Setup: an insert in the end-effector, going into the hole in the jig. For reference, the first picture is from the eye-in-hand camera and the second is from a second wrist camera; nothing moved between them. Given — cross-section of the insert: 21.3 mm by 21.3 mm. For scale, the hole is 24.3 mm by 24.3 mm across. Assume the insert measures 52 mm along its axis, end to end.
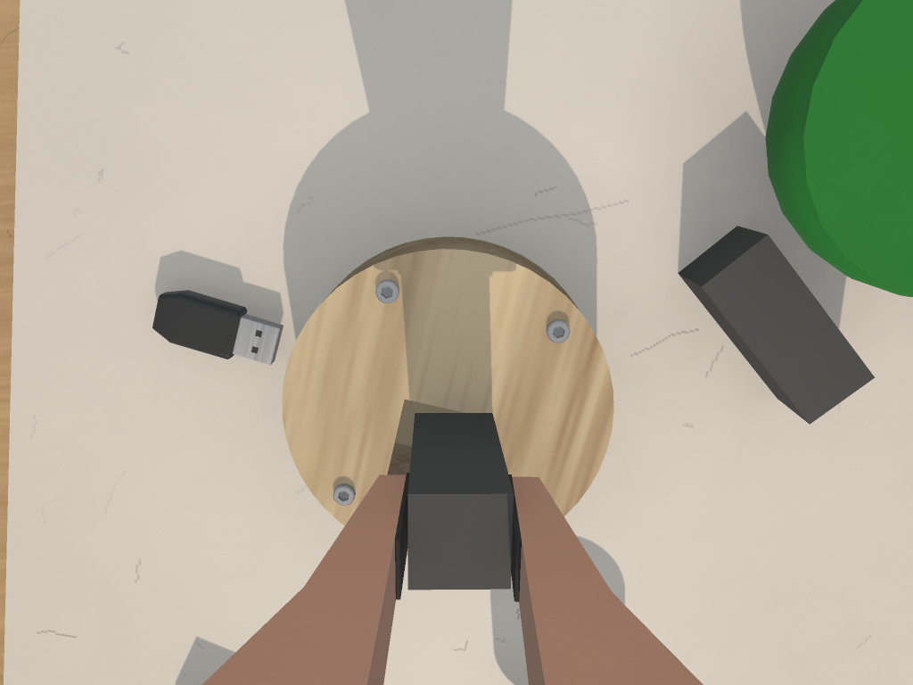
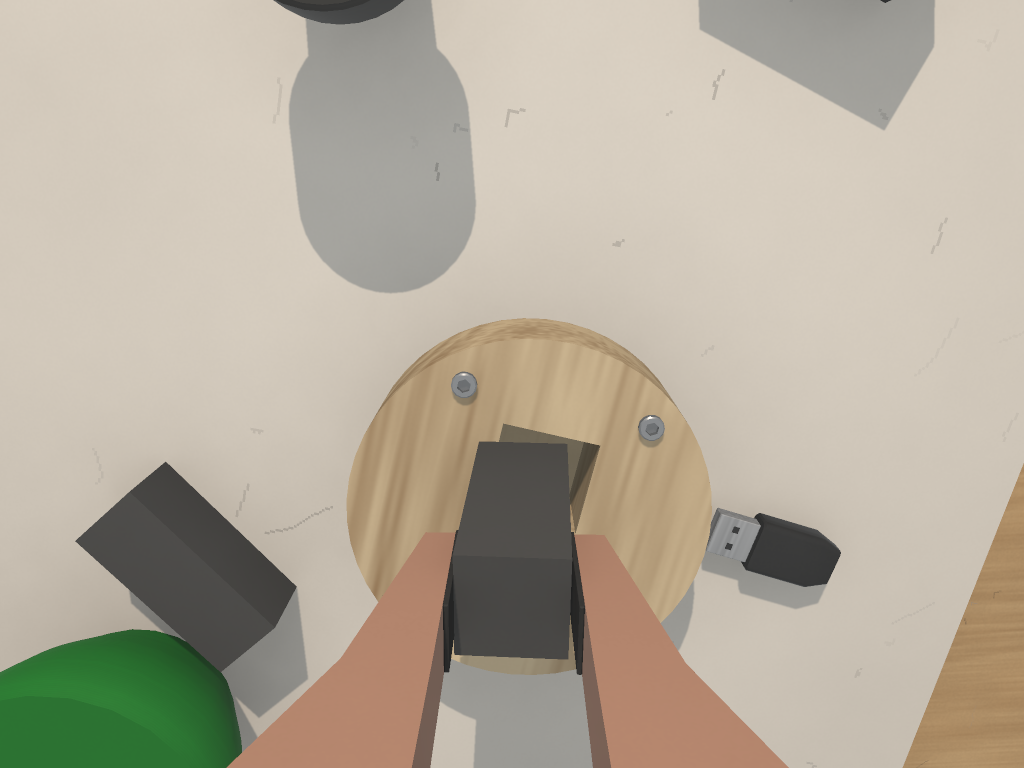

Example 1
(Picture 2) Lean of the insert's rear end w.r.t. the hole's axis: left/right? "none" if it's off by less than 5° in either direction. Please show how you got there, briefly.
Tip at (522, 482)
50 mm back along its center line: (512, 601)
If it were straight, that would be at (523, 588)
The difference has a component of 11.6 px left
At about 5.42 px/mm, that's 11.6 / 5.42 = 2.1 mm
Its rear end leans asin(2.1 / 50) = 2° that way, so its tip points right
So: none
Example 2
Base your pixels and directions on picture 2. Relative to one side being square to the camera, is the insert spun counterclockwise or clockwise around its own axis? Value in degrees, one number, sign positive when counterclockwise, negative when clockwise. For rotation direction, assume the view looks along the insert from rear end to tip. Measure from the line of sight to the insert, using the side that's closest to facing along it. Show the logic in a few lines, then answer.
Across its tip, its midline runs from (479, 481) to (565, 483)
Square to the camera, that would run from (479, 478) to (565, 486)
So it's rolled about 4° counterclockwise
So: +4
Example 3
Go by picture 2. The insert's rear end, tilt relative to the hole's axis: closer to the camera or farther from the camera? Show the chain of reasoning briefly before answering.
Tip at (522, 482)
50 mm back along its center line: (512, 601)
If it were straight, that would be at (523, 588)
The difference has a component of 13.0 px farther from the camera
At about 4.83 px/mm, that's 13.0 / 4.83 = 2.7 mm
Its rear end leans asin(2.7 / 50) = 3° that way, so its tip points closer to the camera
So: farther
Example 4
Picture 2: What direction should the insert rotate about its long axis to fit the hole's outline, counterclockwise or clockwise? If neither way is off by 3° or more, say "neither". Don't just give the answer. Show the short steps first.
Across its tip, its midline runs from (479, 481) to (565, 483)
Matched to the hole, that would run from (480, 472) to (564, 492)
So it's rolled about 13° counterclockwise
So: clockwise
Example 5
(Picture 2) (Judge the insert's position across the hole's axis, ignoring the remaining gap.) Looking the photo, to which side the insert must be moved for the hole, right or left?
Right
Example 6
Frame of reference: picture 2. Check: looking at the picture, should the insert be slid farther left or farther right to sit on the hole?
Farther right
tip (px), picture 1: (453, 449)
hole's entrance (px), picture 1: (437, 448)
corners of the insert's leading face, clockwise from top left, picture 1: (414, 412), (492, 412), (490, 485), (415, 485)
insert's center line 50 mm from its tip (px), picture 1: (459, 537)
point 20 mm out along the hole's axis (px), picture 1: (435, 481)
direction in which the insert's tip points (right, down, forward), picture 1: [-0.03, -0.21, 0.98]
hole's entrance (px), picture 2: (540, 479)
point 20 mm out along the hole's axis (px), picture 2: (542, 514)
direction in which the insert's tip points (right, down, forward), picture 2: [0.05, -0.32, 0.95]
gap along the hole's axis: 1.2 mm
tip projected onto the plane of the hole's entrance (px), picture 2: (522, 480)
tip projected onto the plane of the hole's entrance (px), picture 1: (453, 447)
